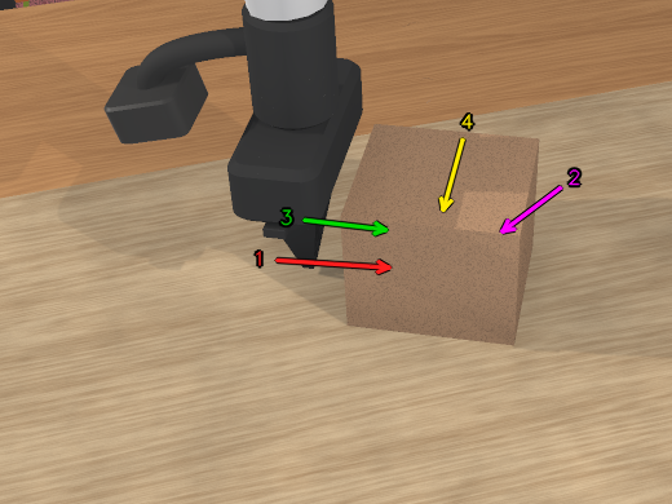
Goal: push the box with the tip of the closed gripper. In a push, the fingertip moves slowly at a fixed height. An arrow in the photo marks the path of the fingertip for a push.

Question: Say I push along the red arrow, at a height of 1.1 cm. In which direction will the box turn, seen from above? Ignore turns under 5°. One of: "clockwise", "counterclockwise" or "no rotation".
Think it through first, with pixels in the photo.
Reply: The push goes from (277, 260) to (388, 267).
In the photo, it goes mostly right.
The center of mass is at (442, 232). Projected to the push's height, it's at (442, 269).
The push's line passes through the center of mass.
Pushing right, through the center of mass, slides it with almost no turn.
Answer: no rotation
